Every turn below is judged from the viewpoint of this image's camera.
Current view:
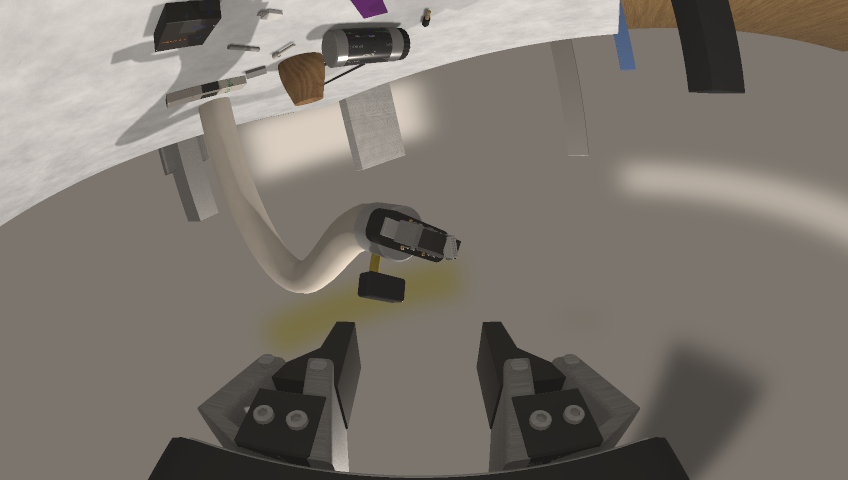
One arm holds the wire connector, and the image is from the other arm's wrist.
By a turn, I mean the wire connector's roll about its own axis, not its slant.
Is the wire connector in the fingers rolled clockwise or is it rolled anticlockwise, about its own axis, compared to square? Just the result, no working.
Anticlockwise
